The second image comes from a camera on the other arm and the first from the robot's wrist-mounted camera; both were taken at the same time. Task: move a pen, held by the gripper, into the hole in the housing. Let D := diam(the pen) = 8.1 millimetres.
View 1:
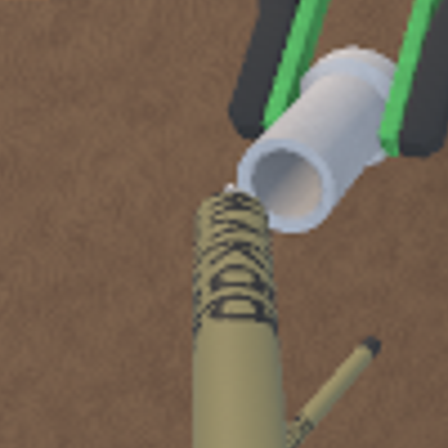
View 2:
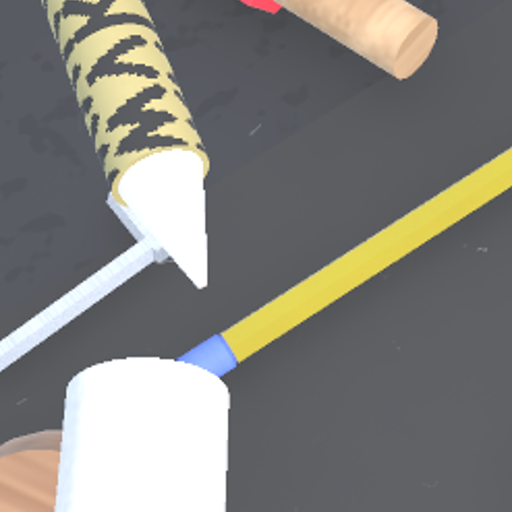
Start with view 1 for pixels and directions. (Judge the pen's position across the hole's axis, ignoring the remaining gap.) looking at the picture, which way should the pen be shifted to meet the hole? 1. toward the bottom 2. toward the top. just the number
1
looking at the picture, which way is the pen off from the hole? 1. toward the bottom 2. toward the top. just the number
2
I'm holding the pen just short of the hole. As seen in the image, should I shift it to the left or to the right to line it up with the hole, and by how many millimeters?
To the right, 3.9 mm
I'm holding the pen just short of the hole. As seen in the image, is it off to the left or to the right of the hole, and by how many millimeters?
To the left, 3.9 mm
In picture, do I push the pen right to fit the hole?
Yes
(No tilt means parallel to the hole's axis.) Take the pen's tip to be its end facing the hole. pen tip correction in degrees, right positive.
21
